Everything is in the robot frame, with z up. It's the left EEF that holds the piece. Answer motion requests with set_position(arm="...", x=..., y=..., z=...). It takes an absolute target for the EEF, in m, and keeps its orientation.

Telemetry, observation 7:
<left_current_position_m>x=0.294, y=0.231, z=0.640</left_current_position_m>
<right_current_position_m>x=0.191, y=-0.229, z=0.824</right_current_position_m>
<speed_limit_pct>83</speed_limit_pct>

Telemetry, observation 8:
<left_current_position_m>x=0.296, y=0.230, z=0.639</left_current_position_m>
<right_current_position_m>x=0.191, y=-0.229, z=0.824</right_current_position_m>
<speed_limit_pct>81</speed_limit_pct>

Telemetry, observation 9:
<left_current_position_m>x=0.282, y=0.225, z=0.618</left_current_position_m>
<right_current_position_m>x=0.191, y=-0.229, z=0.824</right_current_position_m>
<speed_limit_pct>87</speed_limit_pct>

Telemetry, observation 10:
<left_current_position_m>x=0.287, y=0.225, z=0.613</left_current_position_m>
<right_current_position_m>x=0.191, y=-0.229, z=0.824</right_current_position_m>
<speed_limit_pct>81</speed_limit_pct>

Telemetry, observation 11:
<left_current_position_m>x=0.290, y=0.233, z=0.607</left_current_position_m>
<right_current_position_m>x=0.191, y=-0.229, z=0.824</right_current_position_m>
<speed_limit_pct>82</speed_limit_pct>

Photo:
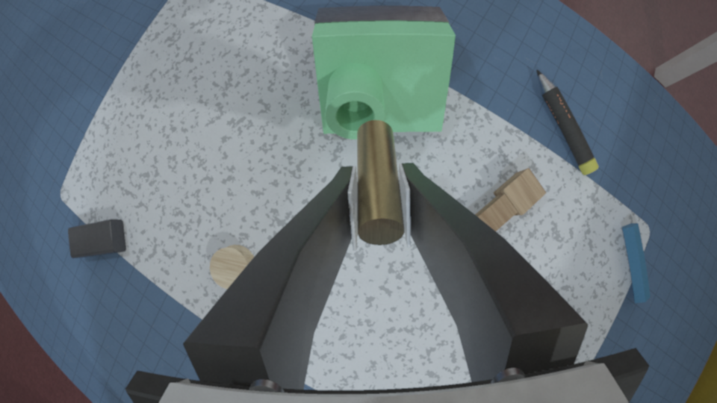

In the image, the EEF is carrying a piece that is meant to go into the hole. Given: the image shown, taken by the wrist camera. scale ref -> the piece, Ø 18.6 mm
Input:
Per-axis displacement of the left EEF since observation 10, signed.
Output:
x=0.003, y=0.008, z=-0.006
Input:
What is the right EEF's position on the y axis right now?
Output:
-0.229 m
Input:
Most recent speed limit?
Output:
82%
